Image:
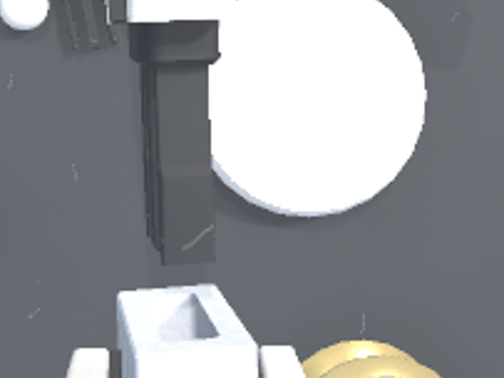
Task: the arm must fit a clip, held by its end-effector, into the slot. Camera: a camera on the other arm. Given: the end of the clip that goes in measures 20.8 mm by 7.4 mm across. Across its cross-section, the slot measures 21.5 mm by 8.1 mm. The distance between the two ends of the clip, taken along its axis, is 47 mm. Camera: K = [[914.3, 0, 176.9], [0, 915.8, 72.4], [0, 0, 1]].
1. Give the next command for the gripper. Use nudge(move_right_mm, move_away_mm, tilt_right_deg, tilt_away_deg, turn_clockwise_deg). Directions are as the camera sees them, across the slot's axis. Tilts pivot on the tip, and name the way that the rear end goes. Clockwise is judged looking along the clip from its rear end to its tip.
nudge(-0.2, 0.2, 0, 0, 0)

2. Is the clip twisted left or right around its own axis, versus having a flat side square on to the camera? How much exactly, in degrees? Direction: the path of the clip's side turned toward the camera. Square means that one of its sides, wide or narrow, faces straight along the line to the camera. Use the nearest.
Right, 8.3 degrees
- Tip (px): (178, 247)
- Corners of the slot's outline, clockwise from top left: (144, 296), (194, 292), (221, 337), (162, 342)
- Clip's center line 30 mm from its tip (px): (171, 42)
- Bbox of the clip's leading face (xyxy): [146, 231, 216, 265]
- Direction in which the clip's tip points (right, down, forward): [0.04, 1.00, 0.05]
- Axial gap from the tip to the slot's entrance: 10 mm
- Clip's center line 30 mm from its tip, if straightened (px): (170, 42)
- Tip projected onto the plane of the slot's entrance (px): (181, 316)
